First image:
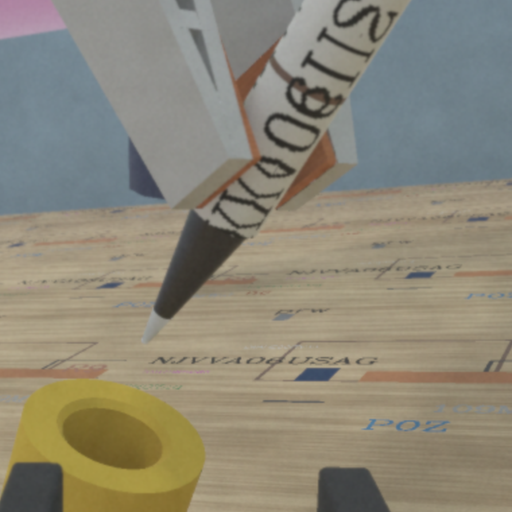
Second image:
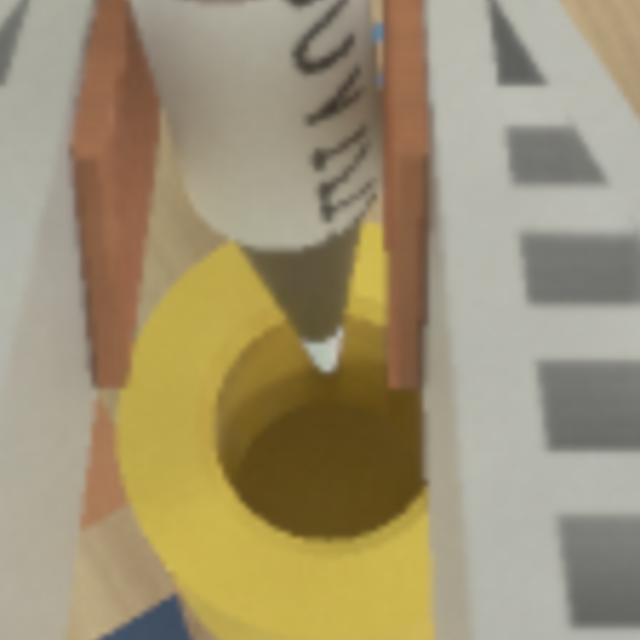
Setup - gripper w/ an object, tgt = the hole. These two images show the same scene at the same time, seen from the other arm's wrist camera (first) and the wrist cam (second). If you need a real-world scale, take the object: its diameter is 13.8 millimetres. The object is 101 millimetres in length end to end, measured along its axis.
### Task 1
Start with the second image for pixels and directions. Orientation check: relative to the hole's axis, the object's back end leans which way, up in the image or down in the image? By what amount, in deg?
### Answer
Up, 12.7°
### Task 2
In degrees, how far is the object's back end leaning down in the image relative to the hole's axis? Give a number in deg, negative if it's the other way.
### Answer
-12.7
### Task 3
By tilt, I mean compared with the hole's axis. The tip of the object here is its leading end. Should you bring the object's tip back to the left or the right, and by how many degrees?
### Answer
The left, 4.9°
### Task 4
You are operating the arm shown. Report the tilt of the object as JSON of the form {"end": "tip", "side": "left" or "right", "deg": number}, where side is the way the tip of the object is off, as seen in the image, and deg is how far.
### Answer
{"end": "tip", "side": "right", "deg": 4.9}
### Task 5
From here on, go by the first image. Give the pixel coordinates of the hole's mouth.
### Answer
[114, 432]
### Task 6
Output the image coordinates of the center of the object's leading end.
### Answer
[144, 341]
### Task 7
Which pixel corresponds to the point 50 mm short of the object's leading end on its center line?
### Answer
[277, 127]
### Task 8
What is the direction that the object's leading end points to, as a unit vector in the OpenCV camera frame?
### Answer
[-0.43, 0.72, 0.54]
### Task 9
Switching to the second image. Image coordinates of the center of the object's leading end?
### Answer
[327, 363]
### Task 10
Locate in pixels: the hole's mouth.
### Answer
[328, 421]
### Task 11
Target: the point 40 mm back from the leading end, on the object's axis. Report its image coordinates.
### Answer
[271, 90]
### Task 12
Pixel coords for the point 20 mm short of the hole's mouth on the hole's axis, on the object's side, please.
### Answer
[327, 373]
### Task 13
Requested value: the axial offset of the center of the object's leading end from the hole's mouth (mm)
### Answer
21.6 mm
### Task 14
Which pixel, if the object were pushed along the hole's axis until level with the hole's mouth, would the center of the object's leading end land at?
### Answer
[327, 416]
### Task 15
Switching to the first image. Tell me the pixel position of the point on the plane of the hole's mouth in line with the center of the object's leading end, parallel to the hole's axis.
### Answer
[116, 433]
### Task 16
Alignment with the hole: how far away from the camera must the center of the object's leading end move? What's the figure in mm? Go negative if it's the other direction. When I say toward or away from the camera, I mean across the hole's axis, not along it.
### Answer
0.4
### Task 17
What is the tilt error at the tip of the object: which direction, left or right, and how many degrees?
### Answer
Left, 12.0°
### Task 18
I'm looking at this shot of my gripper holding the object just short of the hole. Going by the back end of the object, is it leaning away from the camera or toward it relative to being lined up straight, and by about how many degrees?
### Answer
Toward the camera, 6.6°
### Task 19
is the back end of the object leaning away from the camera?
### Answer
no
